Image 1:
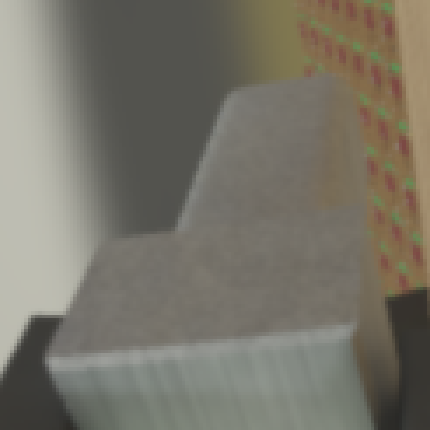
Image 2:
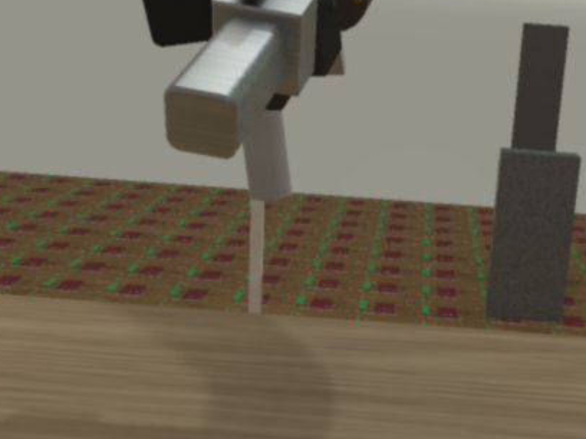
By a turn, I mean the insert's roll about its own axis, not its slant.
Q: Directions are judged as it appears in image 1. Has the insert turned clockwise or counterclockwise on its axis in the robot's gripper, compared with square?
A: Counterclockwise

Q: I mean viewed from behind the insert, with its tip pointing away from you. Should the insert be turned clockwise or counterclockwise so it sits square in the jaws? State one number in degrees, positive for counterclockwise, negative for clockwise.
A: -11

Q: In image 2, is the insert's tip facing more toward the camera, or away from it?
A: Toward

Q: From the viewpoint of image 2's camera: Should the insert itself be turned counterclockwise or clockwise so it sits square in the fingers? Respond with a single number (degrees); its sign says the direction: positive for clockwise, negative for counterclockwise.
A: -11

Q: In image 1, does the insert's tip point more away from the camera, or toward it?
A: Away
